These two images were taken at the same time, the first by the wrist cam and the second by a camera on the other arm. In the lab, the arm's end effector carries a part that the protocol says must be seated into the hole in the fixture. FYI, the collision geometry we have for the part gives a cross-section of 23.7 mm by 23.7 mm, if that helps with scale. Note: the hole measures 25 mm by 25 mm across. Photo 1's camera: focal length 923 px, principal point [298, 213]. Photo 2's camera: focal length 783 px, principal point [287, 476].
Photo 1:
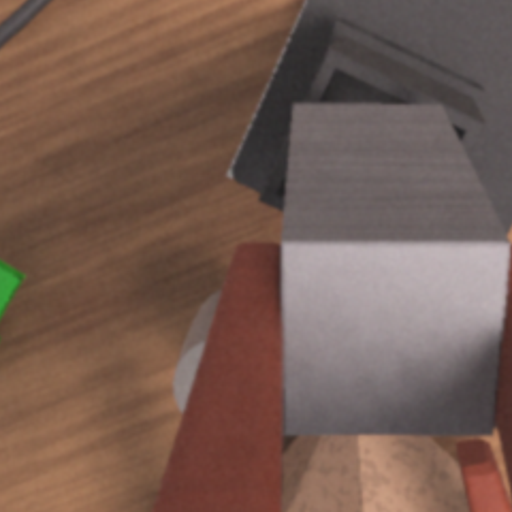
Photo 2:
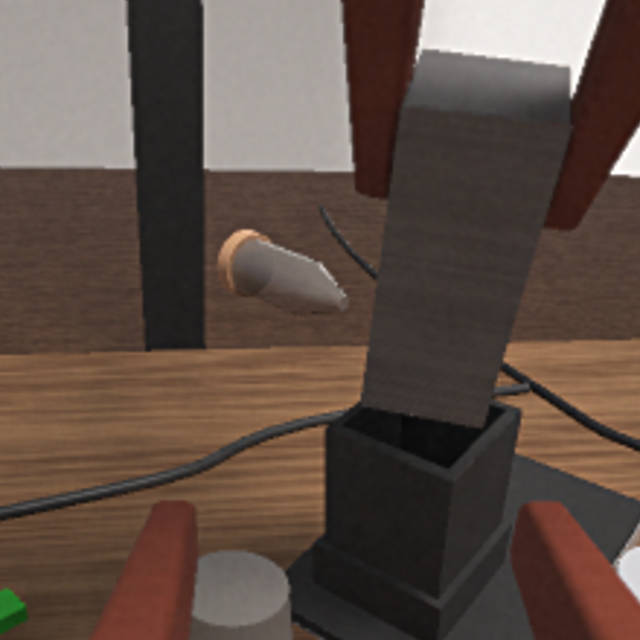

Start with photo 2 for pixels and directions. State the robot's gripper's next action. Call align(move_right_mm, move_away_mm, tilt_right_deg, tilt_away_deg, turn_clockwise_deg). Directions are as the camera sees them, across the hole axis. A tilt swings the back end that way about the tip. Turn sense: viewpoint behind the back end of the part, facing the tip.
align(0.3, -0.2, -5, 7, 25)
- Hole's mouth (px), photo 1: [369, 163]
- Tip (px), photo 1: [365, 173]
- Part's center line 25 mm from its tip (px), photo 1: [374, 230]
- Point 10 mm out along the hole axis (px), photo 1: [366, 176]
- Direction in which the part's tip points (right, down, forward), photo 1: [0.02, -0.36, 0.93]
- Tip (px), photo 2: [427, 380]
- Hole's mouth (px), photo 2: [425, 417]
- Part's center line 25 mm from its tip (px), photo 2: [450, 271]
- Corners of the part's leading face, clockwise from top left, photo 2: [378, 336], [490, 355], [482, 429], [359, 406]
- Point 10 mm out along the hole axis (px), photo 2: [429, 376]
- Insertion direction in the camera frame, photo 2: [0.03, 0.78, 0.63]
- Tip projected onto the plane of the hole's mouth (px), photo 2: [423, 416]
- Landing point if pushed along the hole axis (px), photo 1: [367, 162]
